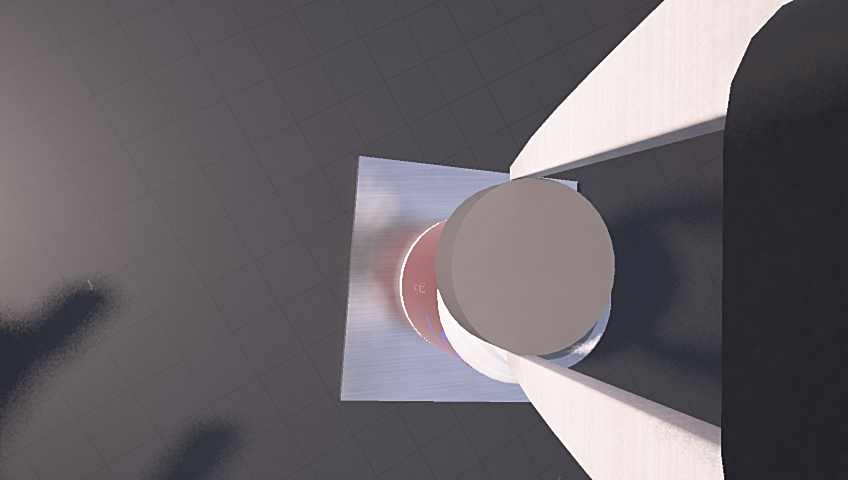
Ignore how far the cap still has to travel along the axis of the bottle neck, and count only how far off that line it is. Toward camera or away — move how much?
14.5 mm away from the camera.
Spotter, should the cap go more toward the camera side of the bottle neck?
No
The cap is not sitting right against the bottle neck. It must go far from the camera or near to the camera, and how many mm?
Far from the camera, by 14.5 mm.
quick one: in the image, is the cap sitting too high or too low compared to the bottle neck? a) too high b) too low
a
